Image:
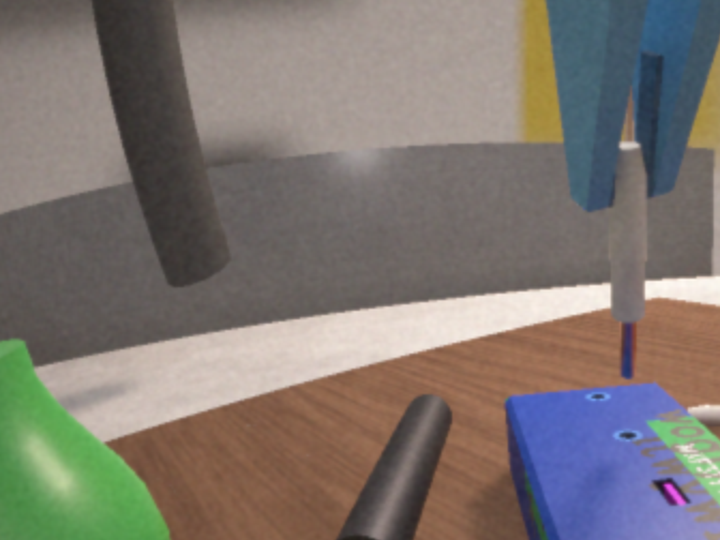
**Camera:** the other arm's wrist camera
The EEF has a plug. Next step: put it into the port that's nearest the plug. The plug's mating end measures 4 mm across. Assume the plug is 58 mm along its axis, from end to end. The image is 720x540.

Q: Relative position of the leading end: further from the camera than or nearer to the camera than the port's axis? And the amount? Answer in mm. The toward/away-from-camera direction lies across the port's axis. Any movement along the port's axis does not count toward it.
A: 0.0 mm

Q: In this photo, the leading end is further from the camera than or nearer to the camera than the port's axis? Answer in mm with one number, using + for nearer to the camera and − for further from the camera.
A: 0.0

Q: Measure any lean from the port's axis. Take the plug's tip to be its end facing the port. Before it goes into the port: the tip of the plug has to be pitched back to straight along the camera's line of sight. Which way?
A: Toward the lens

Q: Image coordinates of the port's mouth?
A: [627, 435]

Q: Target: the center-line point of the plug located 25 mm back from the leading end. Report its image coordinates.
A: [627, 287]

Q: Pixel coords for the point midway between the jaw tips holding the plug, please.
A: [622, 198]

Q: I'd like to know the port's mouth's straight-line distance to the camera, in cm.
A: 16.0 cm

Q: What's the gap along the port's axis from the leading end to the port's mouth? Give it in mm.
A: 16.1 mm

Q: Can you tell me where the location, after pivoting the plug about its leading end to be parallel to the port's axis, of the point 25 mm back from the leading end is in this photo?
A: [627, 275]

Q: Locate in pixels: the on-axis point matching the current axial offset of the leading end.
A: [627, 375]

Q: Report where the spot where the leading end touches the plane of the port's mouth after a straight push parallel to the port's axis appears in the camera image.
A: [628, 435]

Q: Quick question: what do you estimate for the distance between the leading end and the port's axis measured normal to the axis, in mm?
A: 0.1 mm
